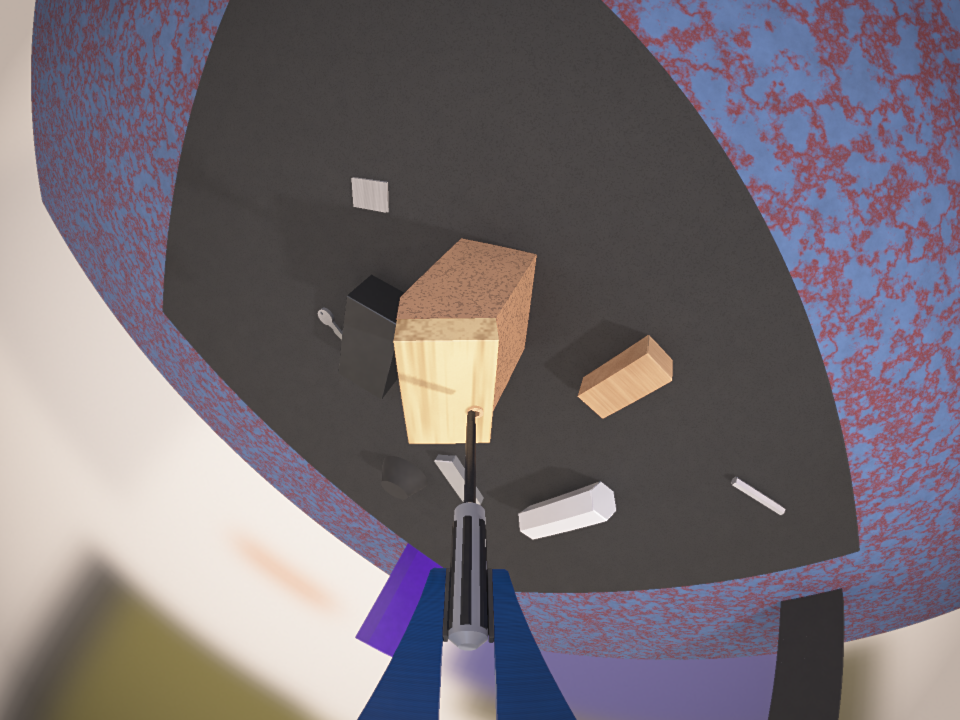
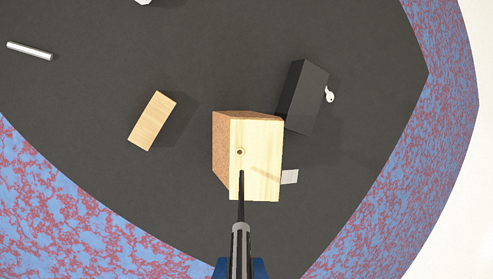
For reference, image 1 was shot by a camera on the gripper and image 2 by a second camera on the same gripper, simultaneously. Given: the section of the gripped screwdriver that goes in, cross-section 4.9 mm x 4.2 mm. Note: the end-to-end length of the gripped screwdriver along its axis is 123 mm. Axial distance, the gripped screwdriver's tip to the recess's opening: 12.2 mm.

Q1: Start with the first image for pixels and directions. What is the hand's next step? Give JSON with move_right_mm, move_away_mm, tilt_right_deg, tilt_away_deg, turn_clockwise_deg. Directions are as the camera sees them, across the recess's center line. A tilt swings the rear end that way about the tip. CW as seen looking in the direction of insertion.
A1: {"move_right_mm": 2.1, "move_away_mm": 15.1, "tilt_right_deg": 2, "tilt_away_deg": 16, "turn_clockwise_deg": 0}
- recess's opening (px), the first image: (475, 414)
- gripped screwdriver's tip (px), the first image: (471, 413)
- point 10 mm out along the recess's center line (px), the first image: (476, 428)
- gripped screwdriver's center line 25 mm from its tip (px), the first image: (470, 443)
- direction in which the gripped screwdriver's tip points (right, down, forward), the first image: [-0.01, -0.45, 0.89]
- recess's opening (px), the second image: (239, 152)
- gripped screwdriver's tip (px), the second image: (241, 171)
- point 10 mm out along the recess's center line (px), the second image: (239, 154)
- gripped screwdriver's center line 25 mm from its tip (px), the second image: (241, 188)
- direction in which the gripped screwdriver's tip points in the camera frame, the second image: [-0.01, -0.45, 0.89]
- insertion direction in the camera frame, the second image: [0.04, -0.19, 0.98]
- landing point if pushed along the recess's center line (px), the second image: (242, 167)
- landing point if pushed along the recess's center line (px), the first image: (470, 396)
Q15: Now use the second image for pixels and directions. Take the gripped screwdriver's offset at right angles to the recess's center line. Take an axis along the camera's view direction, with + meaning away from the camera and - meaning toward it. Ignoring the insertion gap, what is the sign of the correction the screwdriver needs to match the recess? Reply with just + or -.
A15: -
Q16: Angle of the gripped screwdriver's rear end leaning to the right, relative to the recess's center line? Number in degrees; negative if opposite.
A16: 6.2
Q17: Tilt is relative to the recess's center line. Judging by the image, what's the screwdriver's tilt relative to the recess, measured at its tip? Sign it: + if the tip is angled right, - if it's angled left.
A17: -6.2°
